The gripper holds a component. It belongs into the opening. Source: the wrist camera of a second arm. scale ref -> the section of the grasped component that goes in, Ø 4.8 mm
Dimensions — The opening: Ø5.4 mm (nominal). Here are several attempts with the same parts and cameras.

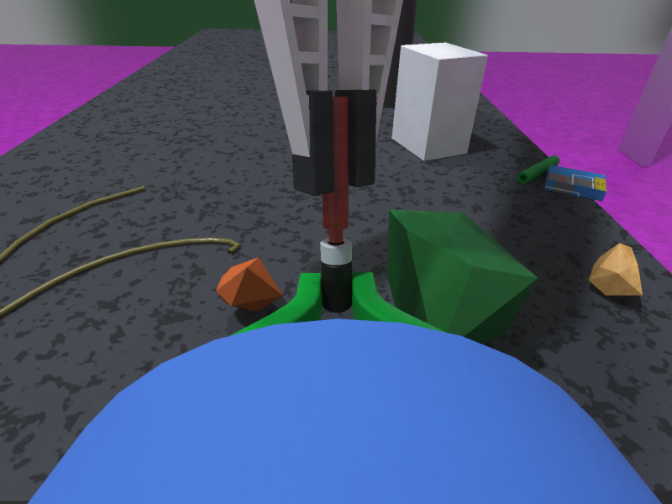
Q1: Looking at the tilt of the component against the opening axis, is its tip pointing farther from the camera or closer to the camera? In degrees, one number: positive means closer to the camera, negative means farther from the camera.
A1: 0

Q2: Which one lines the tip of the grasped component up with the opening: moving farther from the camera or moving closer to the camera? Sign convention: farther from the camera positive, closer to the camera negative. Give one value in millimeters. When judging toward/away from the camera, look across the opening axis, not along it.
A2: 0.0
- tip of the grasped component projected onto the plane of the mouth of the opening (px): [336, 242]
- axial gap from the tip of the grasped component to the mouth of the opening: 0.7 mm

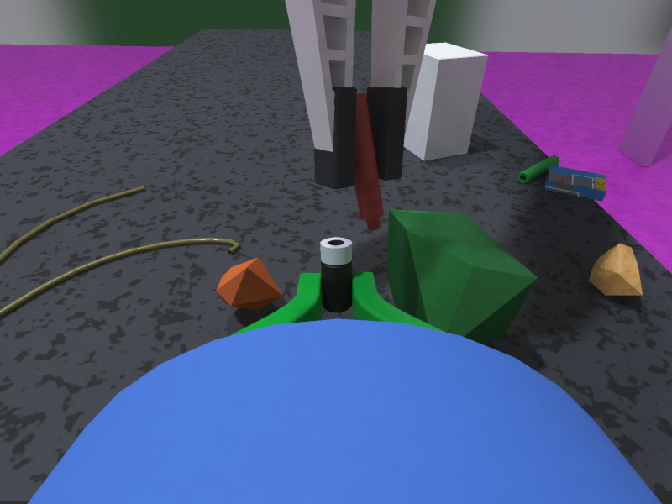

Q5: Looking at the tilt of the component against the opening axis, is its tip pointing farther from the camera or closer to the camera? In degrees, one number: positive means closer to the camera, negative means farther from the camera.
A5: -8

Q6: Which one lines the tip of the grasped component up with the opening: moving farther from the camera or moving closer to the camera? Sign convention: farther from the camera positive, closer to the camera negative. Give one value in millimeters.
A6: -10.7
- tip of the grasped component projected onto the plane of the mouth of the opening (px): [374, 232]
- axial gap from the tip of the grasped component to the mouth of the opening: 1.8 mm

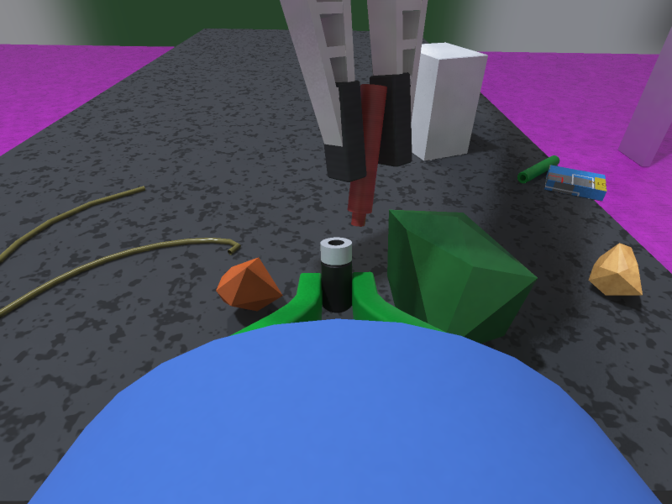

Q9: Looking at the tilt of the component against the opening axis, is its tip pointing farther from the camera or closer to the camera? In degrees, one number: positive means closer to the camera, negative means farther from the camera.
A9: 5

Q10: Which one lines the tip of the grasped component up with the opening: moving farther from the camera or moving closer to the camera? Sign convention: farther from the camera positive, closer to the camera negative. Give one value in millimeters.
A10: -6.5
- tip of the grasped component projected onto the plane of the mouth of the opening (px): [357, 235]
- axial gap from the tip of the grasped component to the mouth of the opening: 4.0 mm

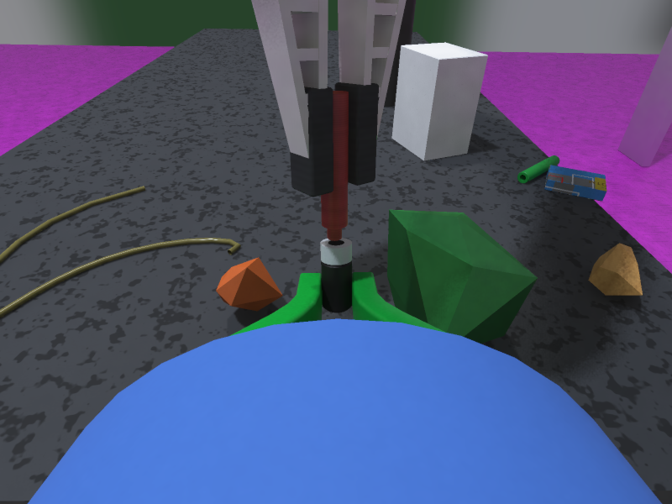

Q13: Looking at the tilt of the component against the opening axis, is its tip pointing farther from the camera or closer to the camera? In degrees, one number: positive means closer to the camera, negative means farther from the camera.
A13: -6

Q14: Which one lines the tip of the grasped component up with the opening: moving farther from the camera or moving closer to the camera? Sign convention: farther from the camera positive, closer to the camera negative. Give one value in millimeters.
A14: 1.6
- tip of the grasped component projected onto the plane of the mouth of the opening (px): [334, 244]
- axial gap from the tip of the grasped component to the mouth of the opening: 2.2 mm

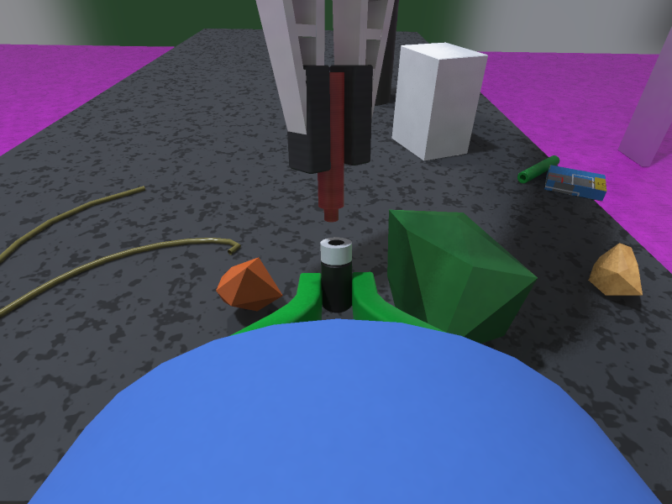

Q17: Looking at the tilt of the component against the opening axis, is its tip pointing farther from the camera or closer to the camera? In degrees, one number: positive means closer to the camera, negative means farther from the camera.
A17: -3

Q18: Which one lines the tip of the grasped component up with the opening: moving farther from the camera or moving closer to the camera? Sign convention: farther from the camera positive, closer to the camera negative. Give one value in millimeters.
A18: -1.8
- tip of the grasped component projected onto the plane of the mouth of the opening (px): [331, 240]
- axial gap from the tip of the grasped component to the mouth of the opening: 7.3 mm

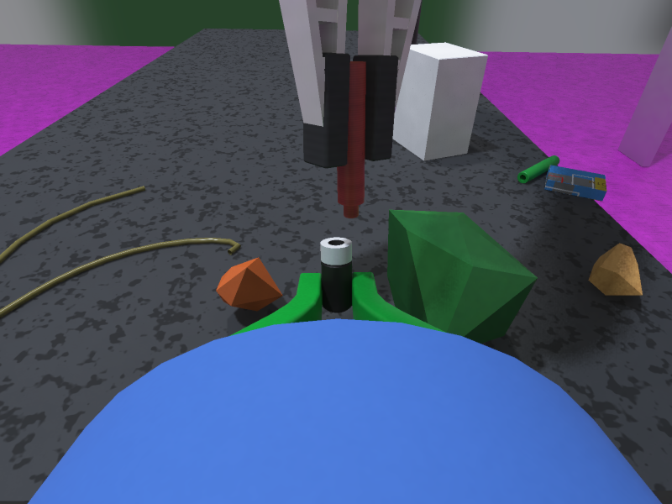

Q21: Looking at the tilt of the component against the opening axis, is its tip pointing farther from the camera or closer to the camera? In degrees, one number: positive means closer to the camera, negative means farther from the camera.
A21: -7

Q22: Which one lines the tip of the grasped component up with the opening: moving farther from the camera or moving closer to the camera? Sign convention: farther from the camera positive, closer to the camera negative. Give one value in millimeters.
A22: 1.6
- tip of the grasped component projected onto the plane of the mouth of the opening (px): [351, 244]
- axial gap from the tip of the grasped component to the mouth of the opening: 9.7 mm

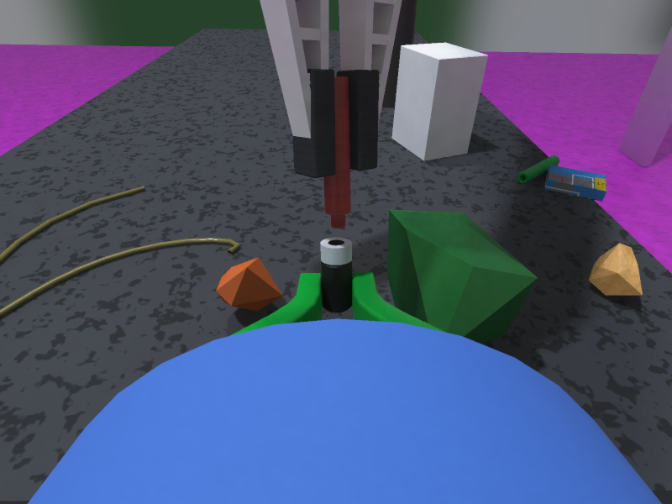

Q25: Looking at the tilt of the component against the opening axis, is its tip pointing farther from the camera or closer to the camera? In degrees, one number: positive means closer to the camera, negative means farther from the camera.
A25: 1

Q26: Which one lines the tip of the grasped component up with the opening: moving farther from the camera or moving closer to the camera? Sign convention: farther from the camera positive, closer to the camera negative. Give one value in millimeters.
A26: 1.2
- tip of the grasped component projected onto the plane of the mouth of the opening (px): [338, 243]
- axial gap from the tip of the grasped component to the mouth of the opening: 5.9 mm

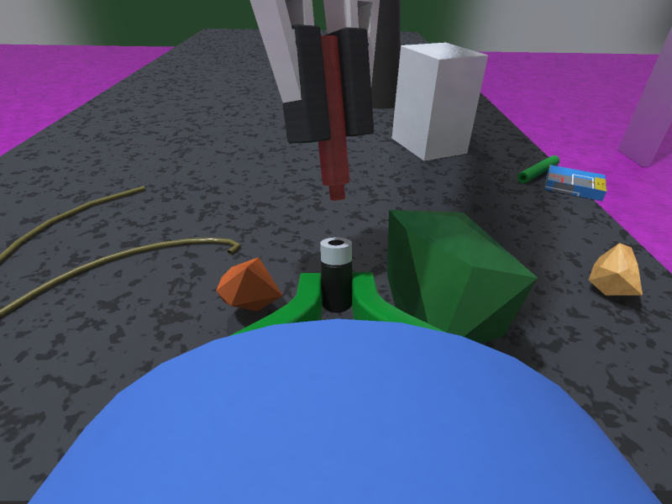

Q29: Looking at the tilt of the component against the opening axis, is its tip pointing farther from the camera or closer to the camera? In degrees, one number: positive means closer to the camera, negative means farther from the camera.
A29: 3

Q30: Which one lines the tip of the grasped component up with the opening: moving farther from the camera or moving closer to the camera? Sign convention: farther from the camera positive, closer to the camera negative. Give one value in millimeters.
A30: 4.8
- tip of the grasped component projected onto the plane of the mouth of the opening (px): [338, 247]
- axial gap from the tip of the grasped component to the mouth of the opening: 15.9 mm
